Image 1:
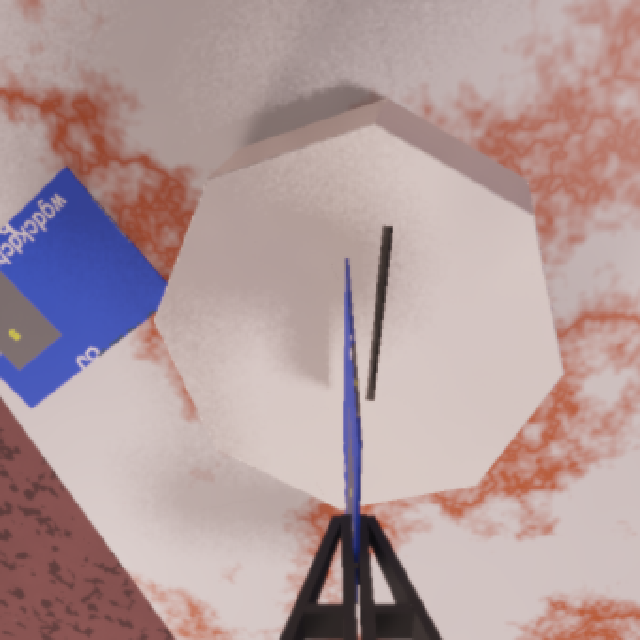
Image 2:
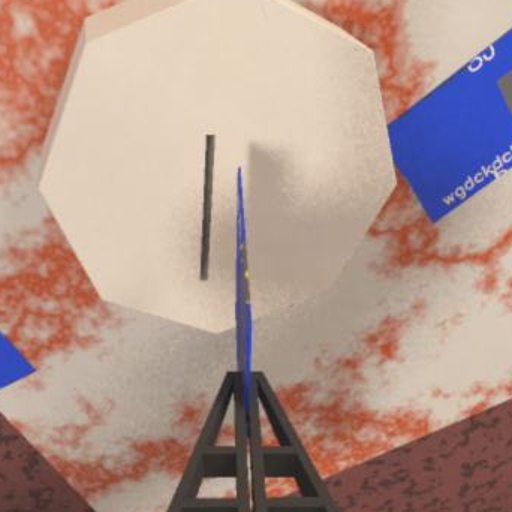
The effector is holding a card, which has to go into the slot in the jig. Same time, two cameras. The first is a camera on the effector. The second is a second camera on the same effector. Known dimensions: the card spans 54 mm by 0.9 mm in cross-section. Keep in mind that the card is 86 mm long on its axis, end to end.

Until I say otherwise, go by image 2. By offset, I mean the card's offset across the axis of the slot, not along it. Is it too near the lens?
No
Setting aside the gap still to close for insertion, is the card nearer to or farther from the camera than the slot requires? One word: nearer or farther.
farther
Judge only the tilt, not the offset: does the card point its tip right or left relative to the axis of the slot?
Right
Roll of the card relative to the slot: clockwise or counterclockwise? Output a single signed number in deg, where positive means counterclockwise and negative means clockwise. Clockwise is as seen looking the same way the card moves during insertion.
+3
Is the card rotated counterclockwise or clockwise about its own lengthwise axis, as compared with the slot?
Counterclockwise
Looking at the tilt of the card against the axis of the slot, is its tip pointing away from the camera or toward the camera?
Away
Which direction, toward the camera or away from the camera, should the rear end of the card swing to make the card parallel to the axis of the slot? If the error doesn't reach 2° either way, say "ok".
Away
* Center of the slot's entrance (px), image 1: [378, 319]
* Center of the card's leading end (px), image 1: [345, 353]
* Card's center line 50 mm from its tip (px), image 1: [350, 455]
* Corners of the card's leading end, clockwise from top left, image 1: [345, 262], [348, 262], [345, 432], [342, 432]
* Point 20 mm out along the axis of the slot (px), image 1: [370, 348]
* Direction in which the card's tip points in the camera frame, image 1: [-0.02, -0.60, 0.80]
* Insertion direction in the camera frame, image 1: [0.15, -0.58, 0.80]
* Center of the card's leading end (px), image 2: [237, 245]
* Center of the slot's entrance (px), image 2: [207, 212]
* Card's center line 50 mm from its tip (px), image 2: [242, 333]
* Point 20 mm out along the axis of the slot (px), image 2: [216, 239]
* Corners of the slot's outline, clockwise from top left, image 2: [206, 134], [215, 134], [207, 280], [199, 280]
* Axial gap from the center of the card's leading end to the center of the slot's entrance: 24.9 mm
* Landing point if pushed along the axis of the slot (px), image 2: [224, 212]
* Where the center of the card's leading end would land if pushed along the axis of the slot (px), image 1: [357, 316]
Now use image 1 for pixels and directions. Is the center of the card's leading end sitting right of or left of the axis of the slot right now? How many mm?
Left, 6.4 mm
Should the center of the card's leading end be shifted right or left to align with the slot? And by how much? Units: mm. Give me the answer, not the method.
Right, 6.4 mm
